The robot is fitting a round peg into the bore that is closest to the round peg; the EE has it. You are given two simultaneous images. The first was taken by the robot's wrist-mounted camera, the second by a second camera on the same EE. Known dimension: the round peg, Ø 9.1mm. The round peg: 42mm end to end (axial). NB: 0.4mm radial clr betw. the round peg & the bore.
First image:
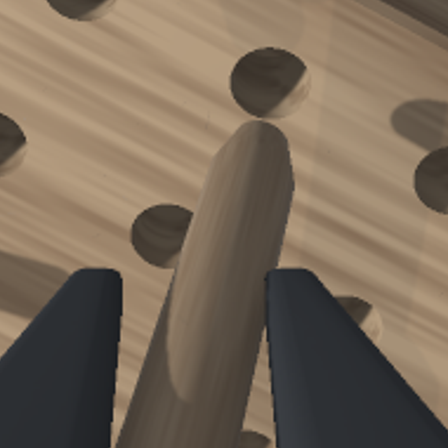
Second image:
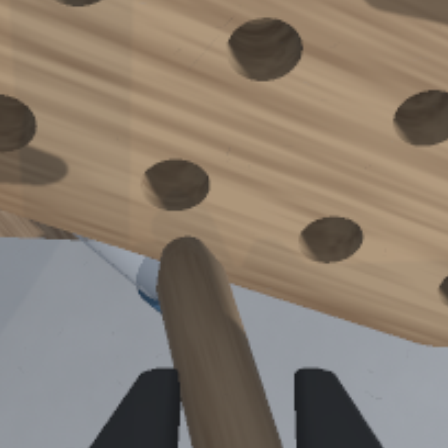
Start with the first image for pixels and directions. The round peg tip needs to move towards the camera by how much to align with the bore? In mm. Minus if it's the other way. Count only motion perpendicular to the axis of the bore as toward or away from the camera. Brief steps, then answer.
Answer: The first image: tip at x=261, y=143, bore at x=270, y=83
The second image: tip at x=183, y=254, bore at x=175, y=185
Let g be the gap along the axis, d the offset away from the first image's camera, and s the offset to the right in the first image
s ≈ -1.1 mm
In the first image it looks 6.2 mm out along the axis: 0.55 g + 0.84 d + 0.01 s = 6.2
In the second image it looks 8.9 mm out along the axis: 0.68 g - 0.73 d + 0.06 s = 8.9
Solving: g = 12.4 mm, d = -0.7 mm
=> -0.7

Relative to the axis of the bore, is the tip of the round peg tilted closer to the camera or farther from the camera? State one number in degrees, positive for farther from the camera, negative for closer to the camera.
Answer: -4

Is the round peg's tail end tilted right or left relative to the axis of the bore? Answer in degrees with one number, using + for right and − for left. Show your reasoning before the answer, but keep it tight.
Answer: Tip at x=261, y=143
30 mm back along its center line: x=192, y=392
If it were straight, that would be at x=260, y=381
The difference has a component of 69.3 px left
At about 12.37 px/mm, that's 69.3 / 12.37 = 5.6 mm
Its tail end leans asin(5.6 / 30) = 11° that way, so its tip points right
=> -11
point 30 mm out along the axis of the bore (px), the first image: x=273, y=271
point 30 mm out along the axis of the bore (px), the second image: x=174, y=364
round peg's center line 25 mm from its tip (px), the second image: x=226, y=409
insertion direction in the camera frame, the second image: [-0.07, -0.56, 0.82]
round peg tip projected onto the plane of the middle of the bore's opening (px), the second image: x=183, y=189
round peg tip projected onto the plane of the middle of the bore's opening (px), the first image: x=261, y=78
